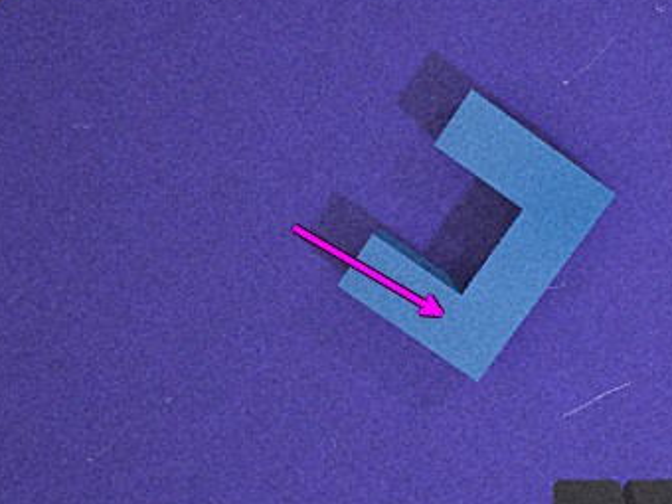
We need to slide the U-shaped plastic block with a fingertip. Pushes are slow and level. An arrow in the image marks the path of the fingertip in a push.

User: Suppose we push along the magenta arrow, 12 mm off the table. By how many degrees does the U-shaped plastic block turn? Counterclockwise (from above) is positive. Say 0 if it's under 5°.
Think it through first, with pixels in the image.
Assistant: The push goes from (295, 228) to (438, 312).
In the image, it goes mostly right.
The center of mass is at (487, 245).
The push's line passes below the center of mass.
Pushing right, below the center of mass, turns it counterclockwise.
Answer: 36
